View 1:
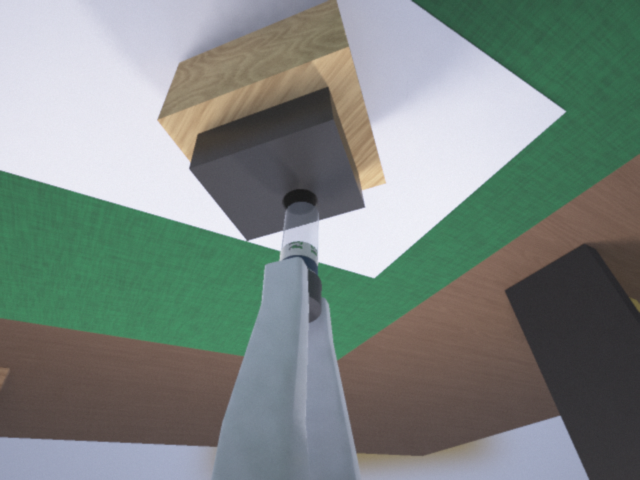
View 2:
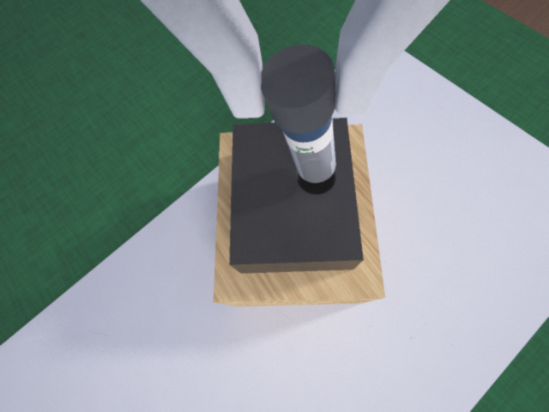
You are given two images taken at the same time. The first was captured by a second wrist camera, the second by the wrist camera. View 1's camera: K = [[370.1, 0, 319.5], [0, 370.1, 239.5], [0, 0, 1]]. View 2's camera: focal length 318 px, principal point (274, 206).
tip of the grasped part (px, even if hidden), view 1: (302, 213)
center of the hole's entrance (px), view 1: (300, 202)
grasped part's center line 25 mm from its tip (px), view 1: (299, 252)
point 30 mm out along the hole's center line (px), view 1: (302, 251)
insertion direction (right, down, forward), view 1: [-0.06, -0.77, 0.64]
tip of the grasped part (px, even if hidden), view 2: (316, 165)
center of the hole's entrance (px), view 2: (315, 176)
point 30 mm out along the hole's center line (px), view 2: (319, 138)
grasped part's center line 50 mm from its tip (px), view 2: (298, 85)
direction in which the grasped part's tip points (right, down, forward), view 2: [0.21, 0.29, 0.93]
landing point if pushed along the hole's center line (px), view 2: (315, 174)
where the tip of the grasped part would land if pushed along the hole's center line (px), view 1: (301, 201)
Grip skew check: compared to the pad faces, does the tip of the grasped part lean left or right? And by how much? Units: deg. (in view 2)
right, 8°
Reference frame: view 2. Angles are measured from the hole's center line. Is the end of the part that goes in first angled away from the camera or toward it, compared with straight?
away
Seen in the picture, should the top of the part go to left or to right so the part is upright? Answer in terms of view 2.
right
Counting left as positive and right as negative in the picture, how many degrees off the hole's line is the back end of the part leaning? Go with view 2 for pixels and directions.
7°
